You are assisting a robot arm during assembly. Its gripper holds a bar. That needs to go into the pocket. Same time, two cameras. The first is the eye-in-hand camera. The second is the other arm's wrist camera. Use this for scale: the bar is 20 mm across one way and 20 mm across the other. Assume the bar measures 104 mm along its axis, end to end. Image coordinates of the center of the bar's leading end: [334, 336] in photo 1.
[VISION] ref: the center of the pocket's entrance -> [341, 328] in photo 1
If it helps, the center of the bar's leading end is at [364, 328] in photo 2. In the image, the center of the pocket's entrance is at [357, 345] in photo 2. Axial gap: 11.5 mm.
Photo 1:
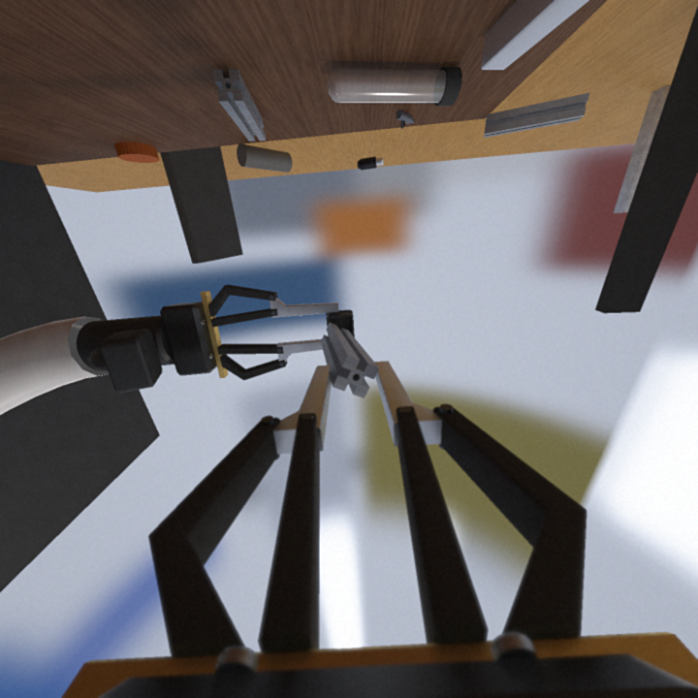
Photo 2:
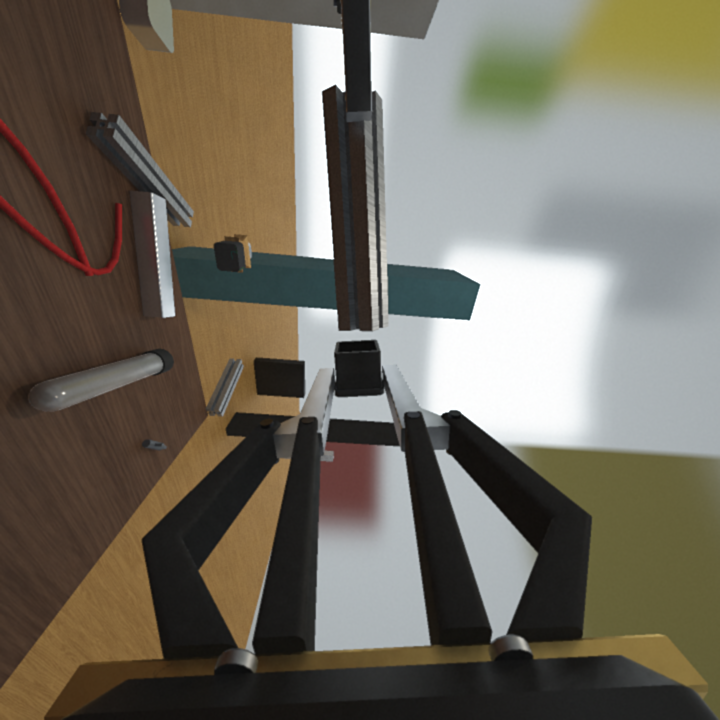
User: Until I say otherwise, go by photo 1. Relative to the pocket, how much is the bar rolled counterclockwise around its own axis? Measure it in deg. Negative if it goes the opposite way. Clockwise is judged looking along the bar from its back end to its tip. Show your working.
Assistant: Across its tip, its midline runs from [330, 345] to [339, 326]
Matched to the pocket, that would run from [335, 346] to [333, 325]
So it's rolled about 30° clockwise
Answer: -30
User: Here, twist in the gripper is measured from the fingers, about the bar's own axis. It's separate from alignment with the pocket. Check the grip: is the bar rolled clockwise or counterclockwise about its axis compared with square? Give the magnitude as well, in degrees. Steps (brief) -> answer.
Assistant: Across its tip, its midline runs from [330, 345] to [339, 326]
Square in the fingers, that would run from [335, 346] to [333, 325]
So it's rolled about 30° clockwise
Answer: 30° clockwise
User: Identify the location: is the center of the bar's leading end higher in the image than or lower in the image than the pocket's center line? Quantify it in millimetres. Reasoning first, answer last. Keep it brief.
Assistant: Tip at [334, 336], pocket at [341, 328]
Gap along the axis ≈ 11.5 mm
Pushed straight in, it lands at [334, 333]
Its miss has a component of 4.8 px down in the image
Scale that way ≈ 1.0 px/mm
Offset = 4.8 / 1.0 = 4.8 mm
Answer: 4.8 mm lower
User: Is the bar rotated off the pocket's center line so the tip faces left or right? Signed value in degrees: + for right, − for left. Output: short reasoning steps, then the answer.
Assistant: Tip at [334, 336]
50 mm back along its center line: [342, 350]
If it were straight, that would be at [336, 351]
The difference has a component of 6.4 px right
At about 1.33 px/mm, that's 6.4 / 1.33 = 4.8 mm
Its back end leans asin(4.8 / 50) = 6° that way, so its tip points left
Answer: -6
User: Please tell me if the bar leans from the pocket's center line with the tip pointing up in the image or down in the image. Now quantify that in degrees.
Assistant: 1° down
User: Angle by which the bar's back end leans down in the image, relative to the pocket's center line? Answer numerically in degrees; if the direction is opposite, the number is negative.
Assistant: -1
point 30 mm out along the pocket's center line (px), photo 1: [342, 335]
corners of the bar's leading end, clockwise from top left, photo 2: [338, 330], [356, 326], [388, 326], [372, 331]
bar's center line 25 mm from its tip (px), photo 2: [361, 280]
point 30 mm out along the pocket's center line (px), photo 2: [354, 292]
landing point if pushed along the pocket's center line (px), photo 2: [364, 349]
